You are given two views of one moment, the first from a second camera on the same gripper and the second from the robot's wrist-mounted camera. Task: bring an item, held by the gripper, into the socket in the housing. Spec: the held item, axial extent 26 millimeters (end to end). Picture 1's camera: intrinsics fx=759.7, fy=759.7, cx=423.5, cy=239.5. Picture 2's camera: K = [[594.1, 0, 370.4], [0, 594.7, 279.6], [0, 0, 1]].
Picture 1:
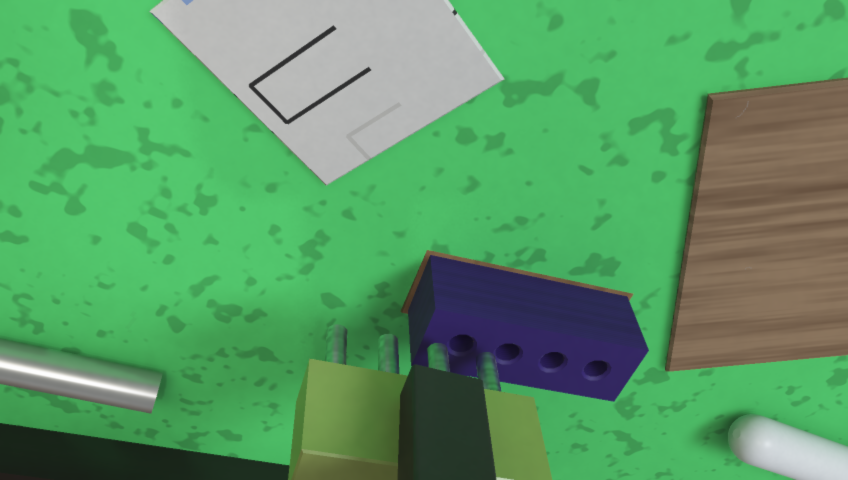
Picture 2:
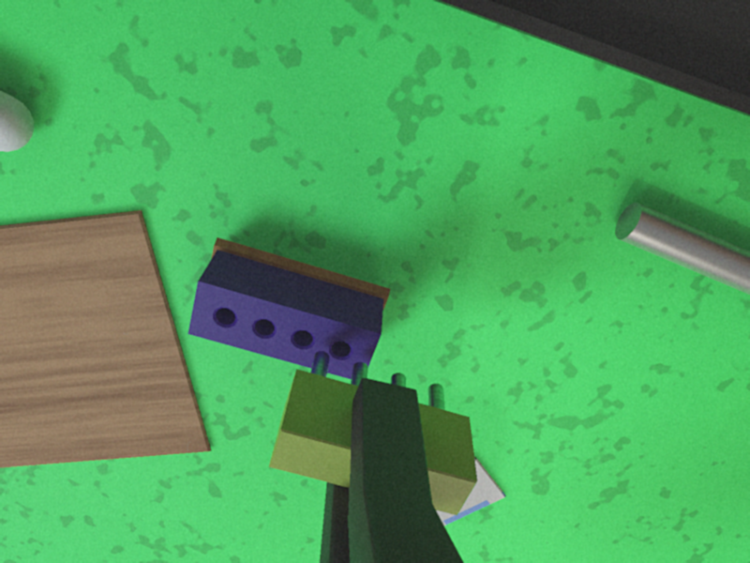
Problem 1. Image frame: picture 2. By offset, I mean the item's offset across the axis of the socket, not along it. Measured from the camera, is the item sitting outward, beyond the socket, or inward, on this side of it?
Outward

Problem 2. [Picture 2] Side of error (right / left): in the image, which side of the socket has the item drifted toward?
Right

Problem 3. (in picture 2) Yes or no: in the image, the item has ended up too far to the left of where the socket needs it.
No

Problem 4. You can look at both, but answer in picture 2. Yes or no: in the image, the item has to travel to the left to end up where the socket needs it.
Yes
